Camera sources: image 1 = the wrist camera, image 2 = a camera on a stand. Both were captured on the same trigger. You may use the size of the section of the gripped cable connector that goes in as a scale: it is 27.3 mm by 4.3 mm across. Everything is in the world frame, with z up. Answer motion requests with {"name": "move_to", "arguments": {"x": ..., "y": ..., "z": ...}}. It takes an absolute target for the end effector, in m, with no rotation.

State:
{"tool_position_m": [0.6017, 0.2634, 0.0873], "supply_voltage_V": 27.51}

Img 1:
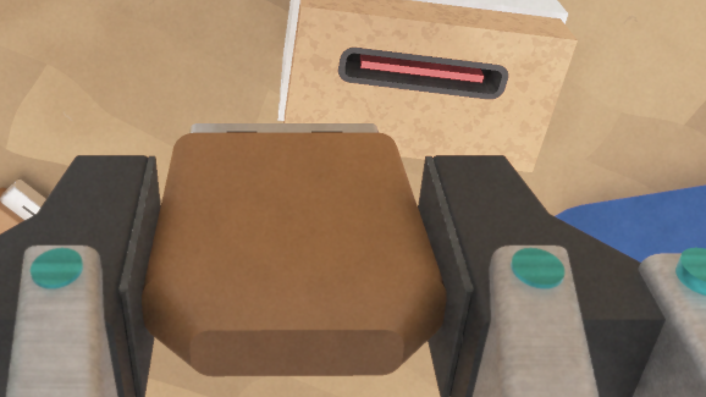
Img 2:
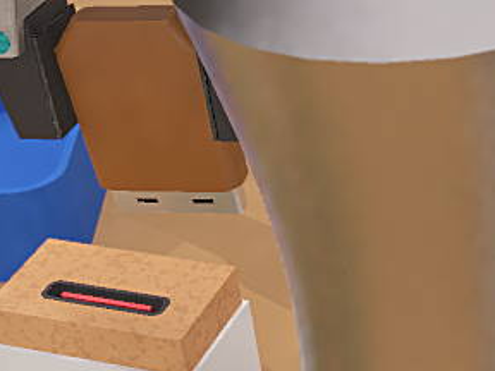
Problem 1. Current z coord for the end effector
0.0873
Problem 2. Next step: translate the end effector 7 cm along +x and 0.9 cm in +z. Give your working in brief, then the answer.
Now at [0.6017, 0.2634, 0.0873]
Move by [0.0700, 0.0000, 0.0090]
x: 0.6017 + 0.0700 = 0.6717
y: 0.2634 + 0.0000 = 0.2634
z: 0.0873 + 0.0090 = 0.0963
So: {"name": "move_to", "arguments": {"x": 0.6717, "y": 0.2634, "z": 0.0963}}
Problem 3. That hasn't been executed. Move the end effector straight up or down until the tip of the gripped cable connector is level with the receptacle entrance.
{"name": "move_to", "arguments": {"x": 0.6017, "y": 0.2634, "z": 0.0606}}
